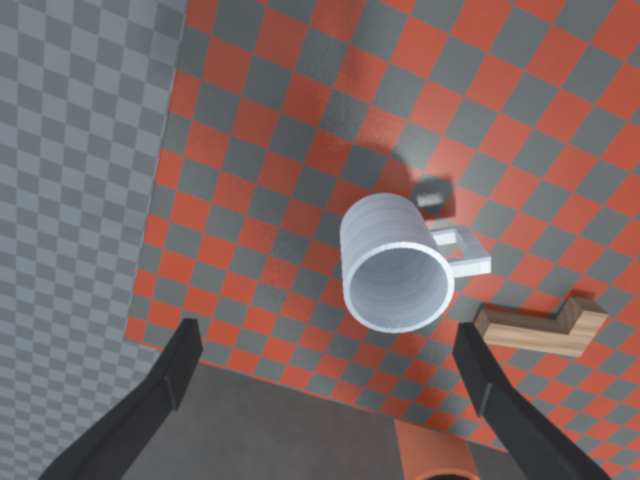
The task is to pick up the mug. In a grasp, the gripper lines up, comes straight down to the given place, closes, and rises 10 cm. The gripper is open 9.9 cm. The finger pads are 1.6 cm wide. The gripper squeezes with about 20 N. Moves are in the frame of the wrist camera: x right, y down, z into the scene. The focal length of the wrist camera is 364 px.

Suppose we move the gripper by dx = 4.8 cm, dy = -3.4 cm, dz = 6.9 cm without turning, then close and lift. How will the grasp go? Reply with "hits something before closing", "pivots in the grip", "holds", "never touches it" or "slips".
never touches it

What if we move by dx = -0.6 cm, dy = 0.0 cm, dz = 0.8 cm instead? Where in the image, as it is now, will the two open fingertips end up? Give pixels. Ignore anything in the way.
[192, 329] and [432, 332]

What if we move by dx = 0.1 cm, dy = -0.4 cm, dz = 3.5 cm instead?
[225, 306] and [429, 309]
